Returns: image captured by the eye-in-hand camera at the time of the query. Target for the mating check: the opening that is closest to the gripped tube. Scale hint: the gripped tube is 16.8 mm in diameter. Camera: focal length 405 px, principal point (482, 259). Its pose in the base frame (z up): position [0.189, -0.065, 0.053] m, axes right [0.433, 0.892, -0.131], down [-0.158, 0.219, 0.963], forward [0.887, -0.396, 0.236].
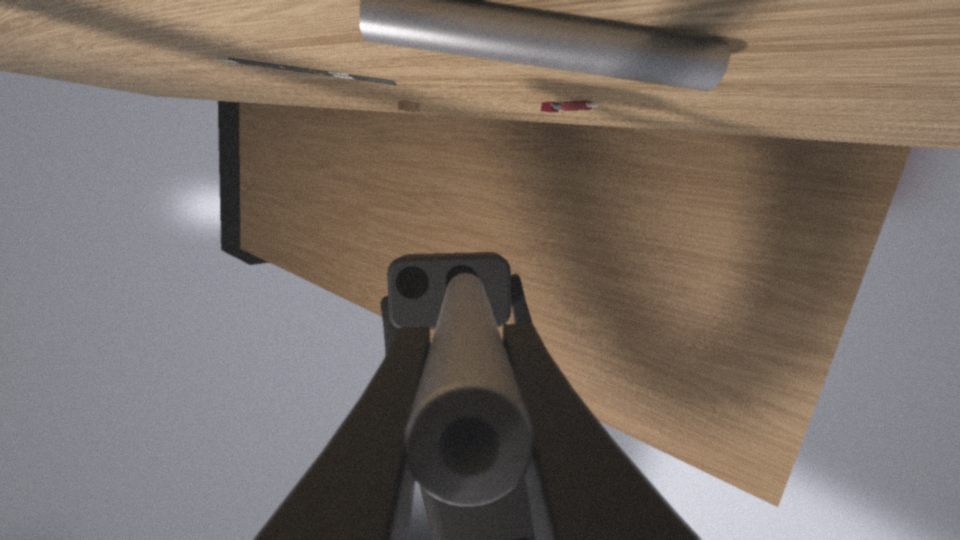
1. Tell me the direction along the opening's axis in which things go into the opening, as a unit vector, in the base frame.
[0.88, -0.45, 0.17]

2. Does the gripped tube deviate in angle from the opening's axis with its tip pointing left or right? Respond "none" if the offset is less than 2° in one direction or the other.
none

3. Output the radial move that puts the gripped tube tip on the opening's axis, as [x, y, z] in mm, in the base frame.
[-0.7, -1.7, -0.7]

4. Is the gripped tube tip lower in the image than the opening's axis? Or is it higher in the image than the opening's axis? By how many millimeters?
1 mm lower

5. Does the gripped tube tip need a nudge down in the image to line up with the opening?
no

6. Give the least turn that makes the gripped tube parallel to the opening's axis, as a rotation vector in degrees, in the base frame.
[0, 0, 0]

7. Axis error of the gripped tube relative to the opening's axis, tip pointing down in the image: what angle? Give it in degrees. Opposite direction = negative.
0

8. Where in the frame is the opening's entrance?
(461, 281)

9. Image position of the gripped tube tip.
(465, 291)

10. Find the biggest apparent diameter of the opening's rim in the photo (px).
33

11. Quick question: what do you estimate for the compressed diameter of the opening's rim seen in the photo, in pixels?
33

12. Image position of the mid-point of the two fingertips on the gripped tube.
(466, 337)

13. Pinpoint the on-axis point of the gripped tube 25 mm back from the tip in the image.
(465, 302)

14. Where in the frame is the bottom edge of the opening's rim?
(462, 297)

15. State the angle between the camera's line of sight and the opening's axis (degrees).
7

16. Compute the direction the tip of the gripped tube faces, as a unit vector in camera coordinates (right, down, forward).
[-0.05, -0.07, 1.00]

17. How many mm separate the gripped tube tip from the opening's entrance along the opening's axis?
Hard to tell from nearly end-on: about 12 to 34 mm. A side view would settle it.

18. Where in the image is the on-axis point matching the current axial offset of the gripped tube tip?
(461, 289)

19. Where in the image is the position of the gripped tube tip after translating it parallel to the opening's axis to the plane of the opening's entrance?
(465, 283)
